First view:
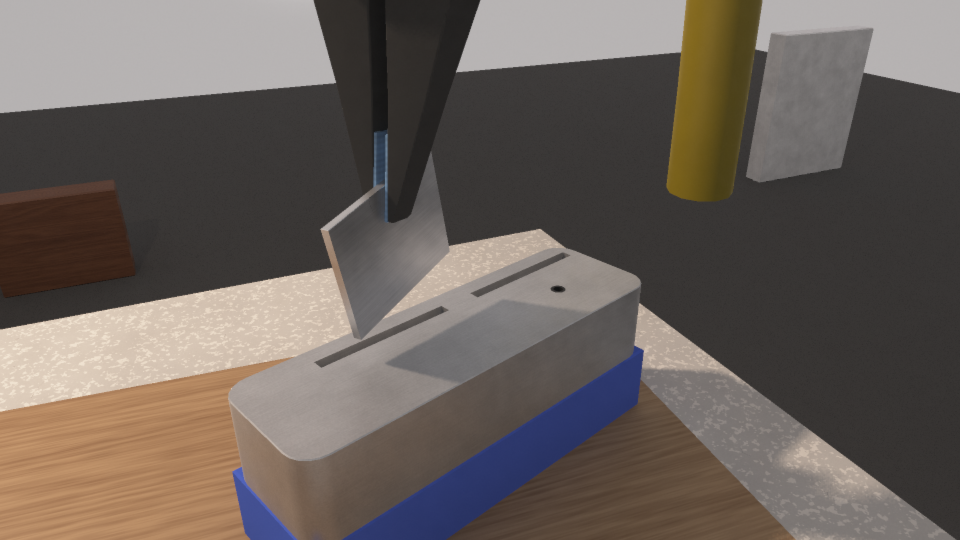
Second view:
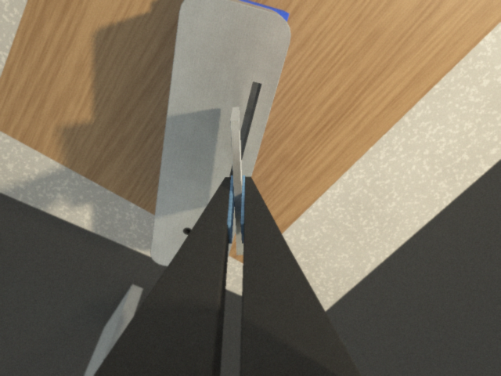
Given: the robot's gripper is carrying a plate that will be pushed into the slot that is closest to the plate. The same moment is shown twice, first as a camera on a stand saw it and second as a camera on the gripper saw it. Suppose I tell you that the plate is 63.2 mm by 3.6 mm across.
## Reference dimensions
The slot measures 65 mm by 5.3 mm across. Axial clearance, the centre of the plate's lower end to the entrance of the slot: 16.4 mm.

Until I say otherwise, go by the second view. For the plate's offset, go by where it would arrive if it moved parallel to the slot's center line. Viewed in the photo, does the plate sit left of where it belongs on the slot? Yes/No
Yes

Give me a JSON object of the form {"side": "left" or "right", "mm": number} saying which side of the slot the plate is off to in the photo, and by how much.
{"side": "left", "mm": 2.8}

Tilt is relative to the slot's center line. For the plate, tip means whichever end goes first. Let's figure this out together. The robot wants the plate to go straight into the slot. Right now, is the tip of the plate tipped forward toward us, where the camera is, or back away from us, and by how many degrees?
Back away from us, 12 degrees.

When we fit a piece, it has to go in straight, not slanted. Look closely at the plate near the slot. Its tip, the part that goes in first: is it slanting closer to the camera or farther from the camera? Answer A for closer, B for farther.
B

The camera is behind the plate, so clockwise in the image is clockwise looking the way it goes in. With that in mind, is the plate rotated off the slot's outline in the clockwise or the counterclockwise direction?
It's rotated off in the counterclockwise direction.

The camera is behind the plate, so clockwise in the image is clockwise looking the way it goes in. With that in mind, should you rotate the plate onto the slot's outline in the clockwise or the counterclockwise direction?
Rotate it in the clockwise direction.

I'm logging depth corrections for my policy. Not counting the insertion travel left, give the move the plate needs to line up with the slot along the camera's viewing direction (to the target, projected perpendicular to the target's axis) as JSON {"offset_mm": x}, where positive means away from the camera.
{"offset_mm": -10.3}

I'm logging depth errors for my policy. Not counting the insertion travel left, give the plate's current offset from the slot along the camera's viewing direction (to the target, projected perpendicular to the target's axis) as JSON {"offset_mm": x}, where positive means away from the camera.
{"offset_mm": 10.3}

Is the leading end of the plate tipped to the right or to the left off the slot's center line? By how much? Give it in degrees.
left, 1 degree
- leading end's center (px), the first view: [405, 292]
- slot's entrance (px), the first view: [385, 334]
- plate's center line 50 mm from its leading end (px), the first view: [379, 185]
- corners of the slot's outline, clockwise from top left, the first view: [313, 362], [441, 305], [449, 310], [321, 367]
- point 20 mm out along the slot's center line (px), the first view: [382, 292]
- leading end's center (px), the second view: [238, 162]
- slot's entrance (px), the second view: [243, 135]
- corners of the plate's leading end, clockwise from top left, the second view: [232, 107], [239, 106], [243, 211], [237, 212]
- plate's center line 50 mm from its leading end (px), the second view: [237, 192]
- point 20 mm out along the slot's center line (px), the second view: [243, 149]
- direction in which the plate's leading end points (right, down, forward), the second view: [-0.03, -0.34, 0.94]
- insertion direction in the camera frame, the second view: [-0.01, -0.52, 0.85]
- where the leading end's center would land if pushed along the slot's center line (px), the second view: [238, 150]
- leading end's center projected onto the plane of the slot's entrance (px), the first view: [407, 326]

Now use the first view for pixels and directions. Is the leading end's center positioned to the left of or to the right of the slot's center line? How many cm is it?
right, 0.91 cm

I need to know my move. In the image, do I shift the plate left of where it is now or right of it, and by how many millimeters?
Left of it, 9.1 mm
